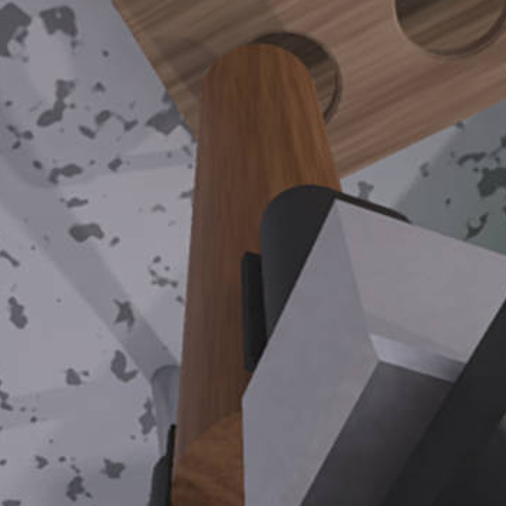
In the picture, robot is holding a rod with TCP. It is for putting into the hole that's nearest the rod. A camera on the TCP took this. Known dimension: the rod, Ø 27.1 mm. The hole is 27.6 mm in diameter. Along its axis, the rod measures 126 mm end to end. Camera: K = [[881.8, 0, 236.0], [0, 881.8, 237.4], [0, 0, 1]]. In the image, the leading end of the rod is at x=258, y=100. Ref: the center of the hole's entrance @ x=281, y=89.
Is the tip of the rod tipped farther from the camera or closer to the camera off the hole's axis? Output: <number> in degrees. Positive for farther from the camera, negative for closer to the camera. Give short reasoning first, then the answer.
If it were straight, the rod would be seen about 20° from end-on
It's seen about 20° from end-on
Its back end leans 20 - 20 = 0°
Final answer: 0
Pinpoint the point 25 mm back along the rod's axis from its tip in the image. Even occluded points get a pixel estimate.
x=261, y=141
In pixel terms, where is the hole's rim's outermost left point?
x=225, y=96
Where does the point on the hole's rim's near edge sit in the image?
x=274, y=33
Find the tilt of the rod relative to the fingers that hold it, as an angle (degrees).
0
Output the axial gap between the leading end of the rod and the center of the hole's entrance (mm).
8.0
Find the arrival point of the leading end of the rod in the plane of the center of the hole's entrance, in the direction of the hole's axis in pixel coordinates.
x=257, y=89
